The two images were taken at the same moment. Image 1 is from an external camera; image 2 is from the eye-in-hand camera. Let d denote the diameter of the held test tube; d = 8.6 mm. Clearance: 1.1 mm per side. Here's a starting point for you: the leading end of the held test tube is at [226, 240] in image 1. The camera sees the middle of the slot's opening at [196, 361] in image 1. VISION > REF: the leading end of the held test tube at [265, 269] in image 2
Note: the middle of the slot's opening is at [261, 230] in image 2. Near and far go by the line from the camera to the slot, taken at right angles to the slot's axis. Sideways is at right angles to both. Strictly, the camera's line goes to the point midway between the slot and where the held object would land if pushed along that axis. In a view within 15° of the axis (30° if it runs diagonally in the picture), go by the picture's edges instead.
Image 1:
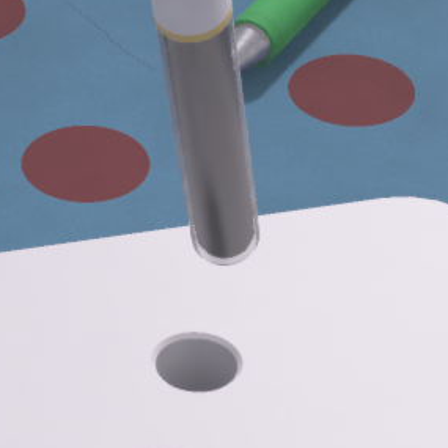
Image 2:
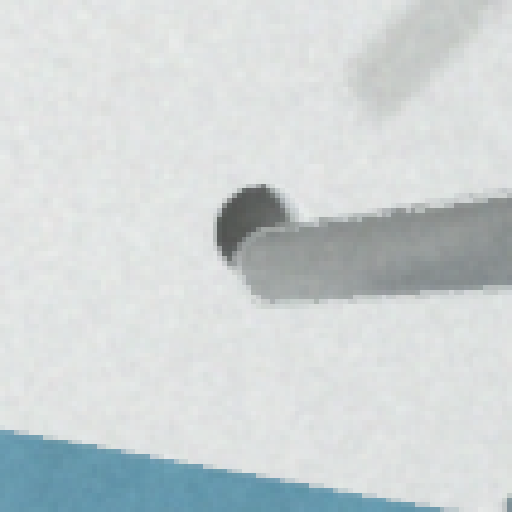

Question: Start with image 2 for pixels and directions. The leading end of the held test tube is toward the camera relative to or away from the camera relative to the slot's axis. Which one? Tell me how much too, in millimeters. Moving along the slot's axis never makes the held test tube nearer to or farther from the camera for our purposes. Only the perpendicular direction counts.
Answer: Toward, 2.8 mm

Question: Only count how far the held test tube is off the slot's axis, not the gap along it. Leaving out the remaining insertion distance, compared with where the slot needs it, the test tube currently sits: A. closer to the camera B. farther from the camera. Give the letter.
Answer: A

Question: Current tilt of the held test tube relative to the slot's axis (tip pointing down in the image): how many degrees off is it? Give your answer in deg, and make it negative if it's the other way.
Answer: +18

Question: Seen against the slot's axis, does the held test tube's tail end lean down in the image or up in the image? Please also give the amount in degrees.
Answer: Up, 18 deg
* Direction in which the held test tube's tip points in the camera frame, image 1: [0.23, 0.50, 0.83]
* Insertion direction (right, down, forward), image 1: [0.06, 0.74, 0.67]

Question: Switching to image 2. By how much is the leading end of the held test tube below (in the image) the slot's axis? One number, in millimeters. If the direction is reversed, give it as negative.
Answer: +3.5

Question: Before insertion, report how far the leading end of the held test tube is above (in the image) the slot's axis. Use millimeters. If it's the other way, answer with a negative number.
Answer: -3.5
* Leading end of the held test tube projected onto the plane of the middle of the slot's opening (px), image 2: [227, 245]
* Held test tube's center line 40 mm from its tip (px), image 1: [198, 47]

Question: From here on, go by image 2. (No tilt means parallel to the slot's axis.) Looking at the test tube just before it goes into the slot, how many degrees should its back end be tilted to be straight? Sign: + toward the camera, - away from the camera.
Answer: +8°

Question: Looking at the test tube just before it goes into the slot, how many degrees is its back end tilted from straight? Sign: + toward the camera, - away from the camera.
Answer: -8°
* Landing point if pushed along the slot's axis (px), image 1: [218, 345]
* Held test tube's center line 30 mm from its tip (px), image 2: [434, 249]
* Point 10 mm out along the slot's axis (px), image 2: [283, 242]
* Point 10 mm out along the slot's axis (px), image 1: [200, 303]

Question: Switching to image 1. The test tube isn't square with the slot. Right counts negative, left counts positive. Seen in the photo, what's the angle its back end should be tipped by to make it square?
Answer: -7°

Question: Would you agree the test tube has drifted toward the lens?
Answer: No

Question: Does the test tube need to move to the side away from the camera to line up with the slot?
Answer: No

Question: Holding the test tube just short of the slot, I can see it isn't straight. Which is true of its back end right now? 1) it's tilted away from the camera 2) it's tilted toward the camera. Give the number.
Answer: 2

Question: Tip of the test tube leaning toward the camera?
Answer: No
